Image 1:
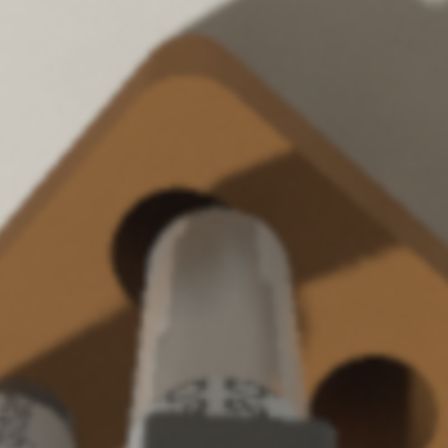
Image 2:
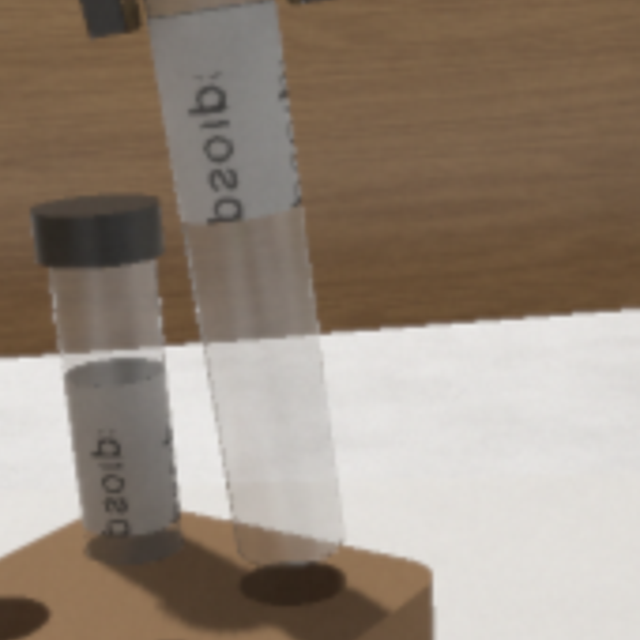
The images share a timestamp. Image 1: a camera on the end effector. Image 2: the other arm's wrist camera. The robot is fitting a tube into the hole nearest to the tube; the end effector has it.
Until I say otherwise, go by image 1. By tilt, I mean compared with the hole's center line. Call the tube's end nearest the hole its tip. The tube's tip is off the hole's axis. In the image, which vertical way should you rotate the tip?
Down

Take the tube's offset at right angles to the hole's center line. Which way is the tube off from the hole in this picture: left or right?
right

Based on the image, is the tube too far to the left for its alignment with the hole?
No
